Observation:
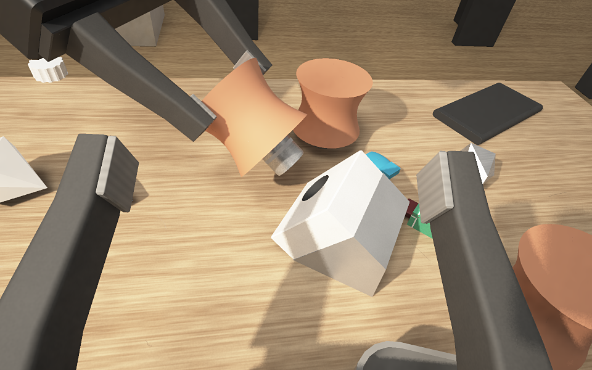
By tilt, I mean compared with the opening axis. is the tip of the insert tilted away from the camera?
no
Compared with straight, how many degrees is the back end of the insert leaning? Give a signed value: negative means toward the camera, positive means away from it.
+3°
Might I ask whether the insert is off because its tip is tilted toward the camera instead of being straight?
Yes
